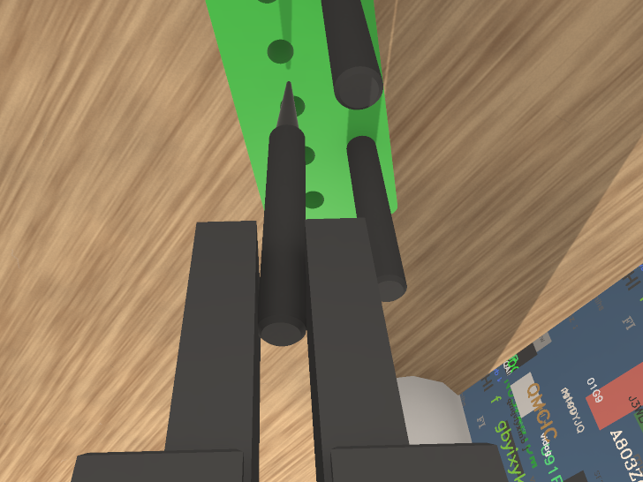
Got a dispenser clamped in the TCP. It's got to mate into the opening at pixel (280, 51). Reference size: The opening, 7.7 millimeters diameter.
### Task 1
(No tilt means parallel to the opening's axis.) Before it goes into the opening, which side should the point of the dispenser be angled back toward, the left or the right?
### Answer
It should be angled back toward the left.
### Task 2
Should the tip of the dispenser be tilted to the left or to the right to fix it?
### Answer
The tip should be tilted to the left.
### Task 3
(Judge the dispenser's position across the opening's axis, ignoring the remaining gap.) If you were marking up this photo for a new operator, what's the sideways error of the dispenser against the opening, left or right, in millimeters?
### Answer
Right, 2.2 mm
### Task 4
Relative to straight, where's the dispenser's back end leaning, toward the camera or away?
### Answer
It's leaning away from the camera.
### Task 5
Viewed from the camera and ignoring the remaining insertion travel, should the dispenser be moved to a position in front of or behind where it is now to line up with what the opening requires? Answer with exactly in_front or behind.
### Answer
in_front
